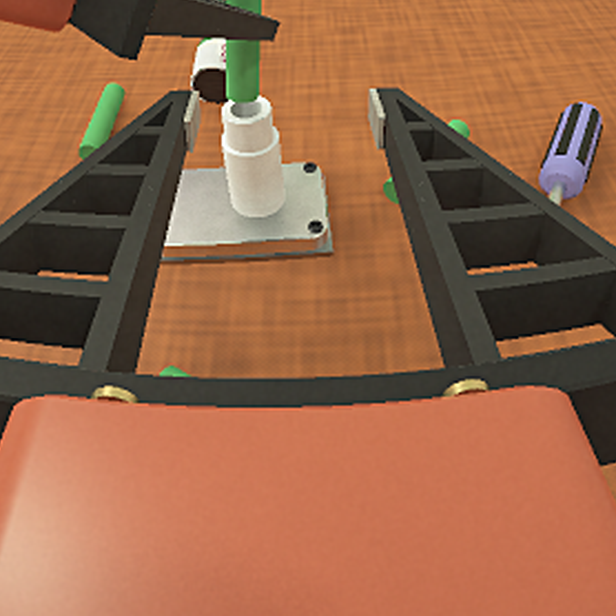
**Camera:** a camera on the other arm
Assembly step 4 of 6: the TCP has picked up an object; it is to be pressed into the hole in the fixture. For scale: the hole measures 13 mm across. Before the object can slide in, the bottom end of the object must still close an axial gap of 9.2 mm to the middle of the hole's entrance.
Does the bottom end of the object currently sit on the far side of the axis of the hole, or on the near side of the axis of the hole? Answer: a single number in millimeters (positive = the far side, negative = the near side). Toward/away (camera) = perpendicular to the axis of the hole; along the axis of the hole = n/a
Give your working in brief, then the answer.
Bottom at [242, 95], hole at [246, 108]
Gap along the axis ≈ 9.2 mm
Pushed straight in, it lands at [244, 113]
Its miss has a component of 5.1 px to the near side
Scale that way ≈ 1.49 px/mm
Offset = 5.1 / 1.49 = 3.4 mm
Answer: -3.4
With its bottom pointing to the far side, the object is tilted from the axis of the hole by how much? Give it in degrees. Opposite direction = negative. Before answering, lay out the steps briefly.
If it were straight, the object would be seen about 55° from end-on
It's seen about 60° from end-on
Its top leans 60 - 55 = 5° to the far side, so its bottom points to the near side
Answer: -5
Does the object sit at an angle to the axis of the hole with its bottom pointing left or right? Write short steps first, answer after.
Bottom at [242, 95]
30 mm back along its center line: [243, 24]
If it were straight, that would be at [234, 28]
The difference has a component of 9.8 px right
At about 2.72 px/mm, that's 9.8 / 2.72 = 3.6 mm
Its top leans asin(3.6 / 30) = 7° that way, so its bottom points left
Answer: left
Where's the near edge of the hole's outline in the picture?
[247, 118]
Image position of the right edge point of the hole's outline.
[262, 106]
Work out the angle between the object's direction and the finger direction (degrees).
64
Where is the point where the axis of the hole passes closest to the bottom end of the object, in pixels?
[243, 89]
